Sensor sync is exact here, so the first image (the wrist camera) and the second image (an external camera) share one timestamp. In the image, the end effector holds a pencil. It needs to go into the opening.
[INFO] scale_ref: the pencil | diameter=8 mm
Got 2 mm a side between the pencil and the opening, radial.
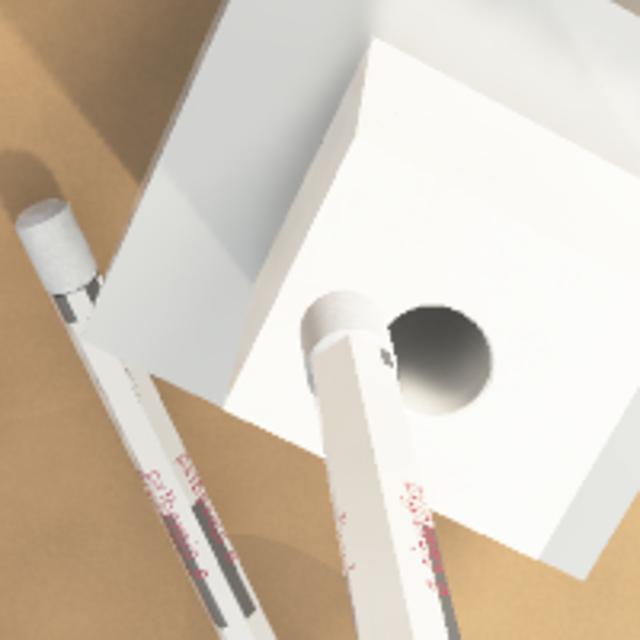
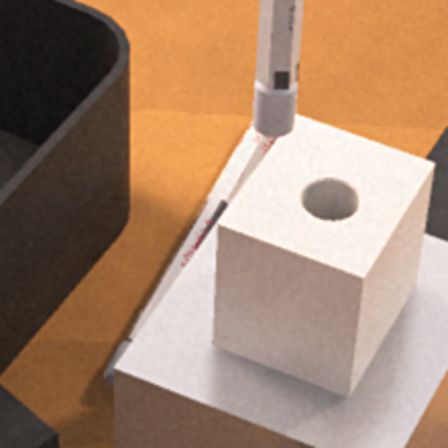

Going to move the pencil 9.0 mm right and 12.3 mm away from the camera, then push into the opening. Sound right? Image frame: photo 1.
No. Tilt the pencil's rear end 8 deg left, pivoting on its leading end. Then make that move, and slide it straight in.
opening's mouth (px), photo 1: [433, 362]
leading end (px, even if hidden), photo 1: [342, 328]
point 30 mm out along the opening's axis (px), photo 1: [425, 485]
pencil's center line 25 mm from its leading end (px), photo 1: [365, 441]
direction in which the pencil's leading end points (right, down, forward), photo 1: [-0.13, -0.57, 0.81]
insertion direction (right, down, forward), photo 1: [0.00, -0.57, 0.82]
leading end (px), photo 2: [273, 129]
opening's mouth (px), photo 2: [330, 199]
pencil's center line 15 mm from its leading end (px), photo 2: [277, 62]
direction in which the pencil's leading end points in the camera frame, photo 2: [-0.05, 0.75, 0.66]
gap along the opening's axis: 25.4 mm
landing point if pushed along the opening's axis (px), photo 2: [266, 224]
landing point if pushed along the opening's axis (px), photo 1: [356, 234]

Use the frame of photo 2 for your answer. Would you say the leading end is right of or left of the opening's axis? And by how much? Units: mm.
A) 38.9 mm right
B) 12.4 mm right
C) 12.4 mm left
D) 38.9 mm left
C

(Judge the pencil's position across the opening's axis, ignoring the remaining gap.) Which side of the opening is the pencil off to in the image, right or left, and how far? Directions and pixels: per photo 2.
Left, 12.4 mm
